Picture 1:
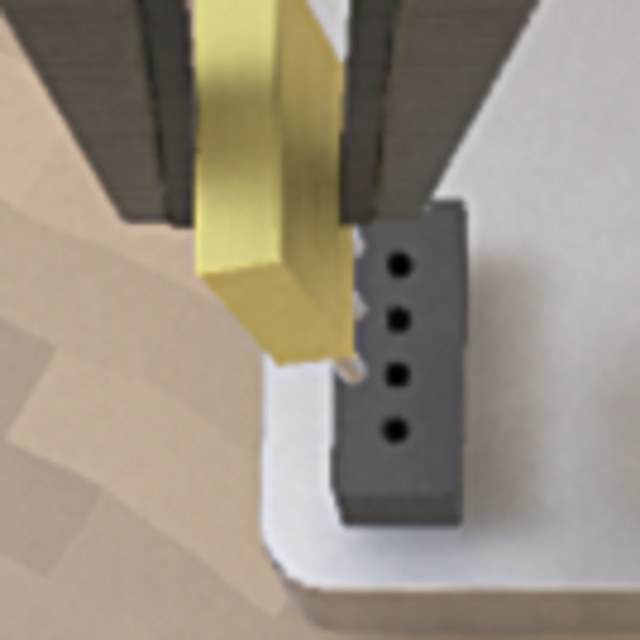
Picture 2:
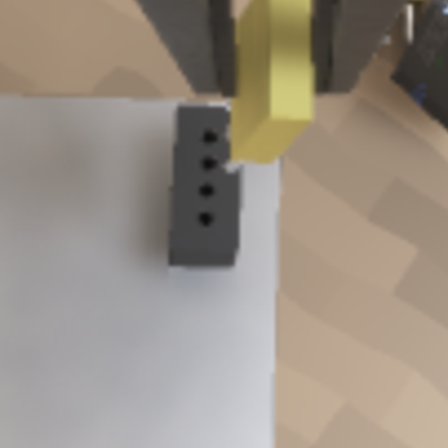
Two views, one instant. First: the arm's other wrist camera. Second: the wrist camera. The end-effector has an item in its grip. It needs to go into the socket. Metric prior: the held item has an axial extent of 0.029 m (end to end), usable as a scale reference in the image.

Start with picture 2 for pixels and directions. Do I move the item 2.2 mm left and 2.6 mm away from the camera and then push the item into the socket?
No. That move goes the wrong way. Tilt the item's back end 11 degrees left, pivoting on its bottom. Roll it 2 degrees clockwise, as seen from its back end. Move the item 2.2 mm left and 2.6 mm towards the camera. Then slide it straight in.
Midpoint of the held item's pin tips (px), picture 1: (352, 278)
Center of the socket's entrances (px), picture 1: (398, 345)
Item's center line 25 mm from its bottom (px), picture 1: (253, 135)
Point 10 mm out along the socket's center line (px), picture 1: (391, 302)
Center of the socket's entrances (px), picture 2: (207, 176)
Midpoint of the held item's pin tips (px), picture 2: (231, 121)
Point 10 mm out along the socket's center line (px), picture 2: (210, 156)
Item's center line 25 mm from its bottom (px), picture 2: (281, 55)
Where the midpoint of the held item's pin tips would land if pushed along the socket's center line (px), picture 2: (222, 165)
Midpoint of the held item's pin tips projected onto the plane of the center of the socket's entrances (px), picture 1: (370, 371)

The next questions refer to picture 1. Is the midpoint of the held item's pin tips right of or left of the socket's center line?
Left

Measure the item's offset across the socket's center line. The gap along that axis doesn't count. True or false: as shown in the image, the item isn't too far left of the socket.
False
